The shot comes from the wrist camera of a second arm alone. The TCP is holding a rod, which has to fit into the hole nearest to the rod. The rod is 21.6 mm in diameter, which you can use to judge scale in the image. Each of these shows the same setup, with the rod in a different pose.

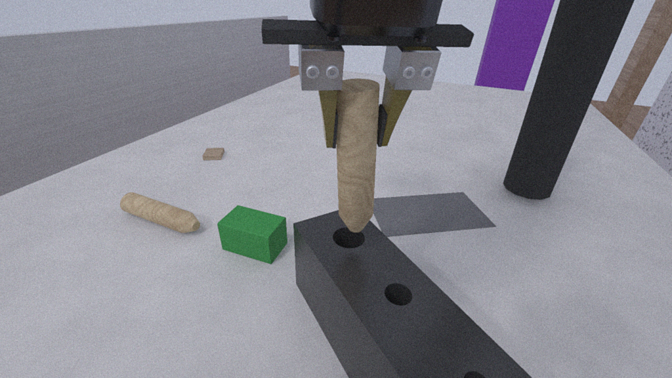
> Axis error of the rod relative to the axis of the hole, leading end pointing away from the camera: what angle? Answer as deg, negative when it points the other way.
4
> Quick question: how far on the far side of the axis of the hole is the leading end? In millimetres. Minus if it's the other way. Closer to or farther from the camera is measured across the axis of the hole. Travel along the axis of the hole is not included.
-5.5

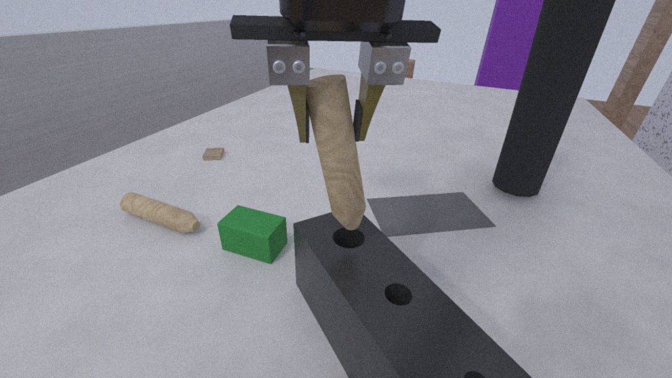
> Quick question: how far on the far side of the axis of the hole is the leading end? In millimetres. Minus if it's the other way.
-6.0

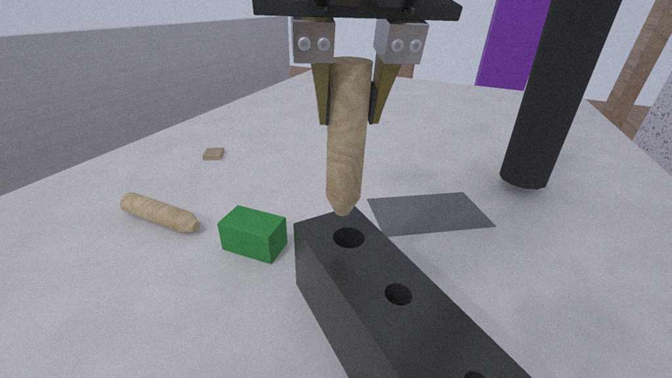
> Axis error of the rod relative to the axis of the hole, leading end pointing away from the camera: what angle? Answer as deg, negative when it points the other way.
1
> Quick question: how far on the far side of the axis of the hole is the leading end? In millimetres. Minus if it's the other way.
-1.7

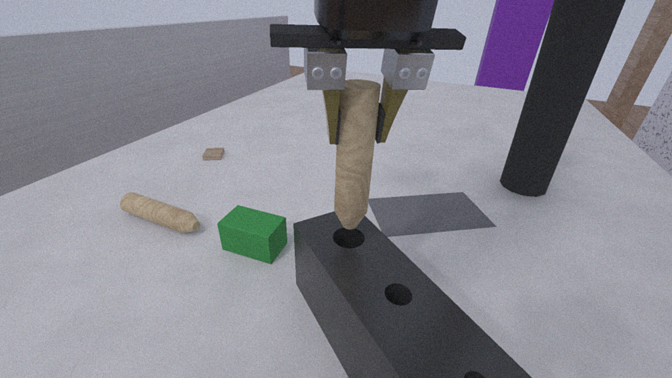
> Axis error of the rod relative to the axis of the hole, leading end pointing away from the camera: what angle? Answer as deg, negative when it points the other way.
0
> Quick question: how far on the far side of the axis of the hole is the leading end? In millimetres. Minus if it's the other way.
0.0

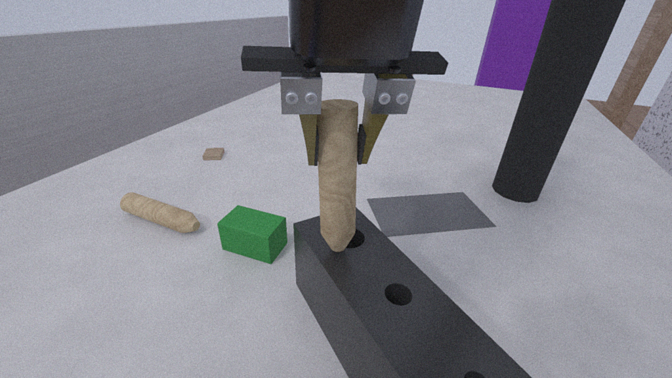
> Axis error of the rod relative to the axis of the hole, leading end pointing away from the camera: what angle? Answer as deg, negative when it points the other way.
-2
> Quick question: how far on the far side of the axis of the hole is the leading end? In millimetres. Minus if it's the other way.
-13.6

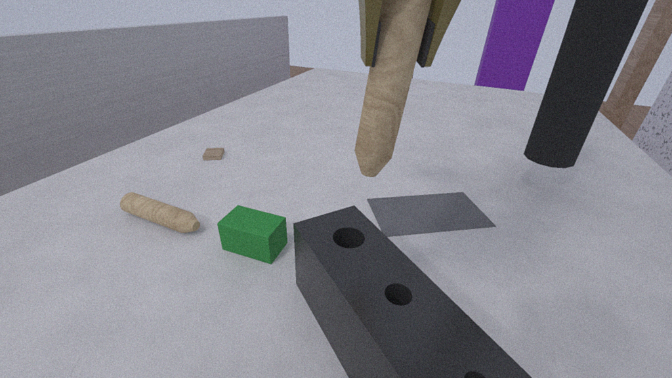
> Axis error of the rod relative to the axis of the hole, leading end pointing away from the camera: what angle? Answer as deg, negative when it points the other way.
-2
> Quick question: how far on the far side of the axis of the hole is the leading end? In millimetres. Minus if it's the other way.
-2.6

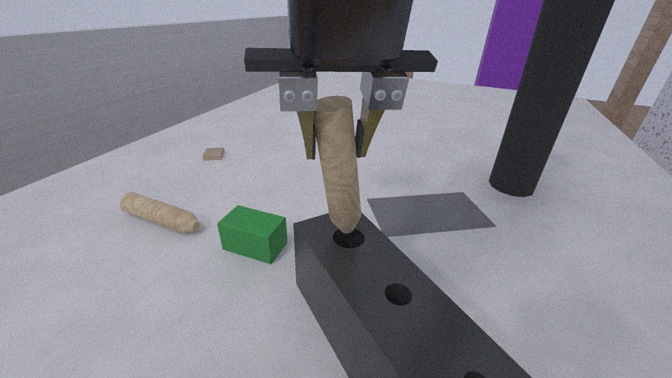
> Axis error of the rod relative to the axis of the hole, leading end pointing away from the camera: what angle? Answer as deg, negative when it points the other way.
6
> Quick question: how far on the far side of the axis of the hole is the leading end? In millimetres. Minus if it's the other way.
6.5
